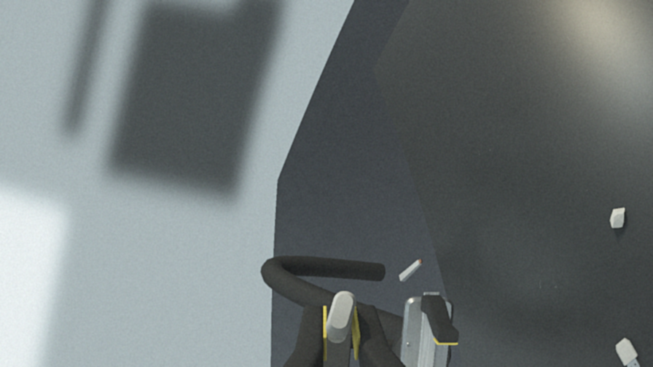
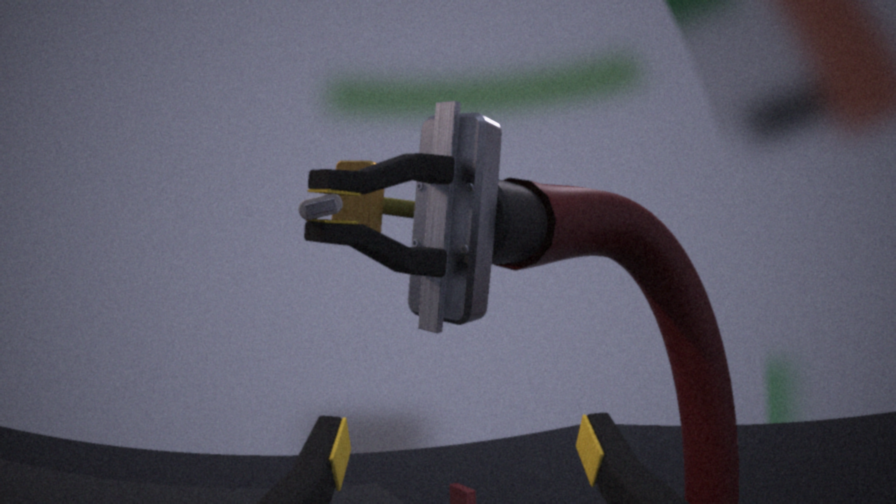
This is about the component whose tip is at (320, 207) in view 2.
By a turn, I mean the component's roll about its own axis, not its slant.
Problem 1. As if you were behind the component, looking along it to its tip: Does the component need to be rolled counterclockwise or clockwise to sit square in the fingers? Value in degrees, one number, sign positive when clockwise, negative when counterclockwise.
-17

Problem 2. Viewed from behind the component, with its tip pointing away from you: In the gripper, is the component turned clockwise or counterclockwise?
Clockwise

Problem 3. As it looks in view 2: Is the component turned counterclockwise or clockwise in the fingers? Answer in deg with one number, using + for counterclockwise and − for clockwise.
17

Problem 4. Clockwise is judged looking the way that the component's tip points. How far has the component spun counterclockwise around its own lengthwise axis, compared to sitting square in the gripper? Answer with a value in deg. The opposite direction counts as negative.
-17
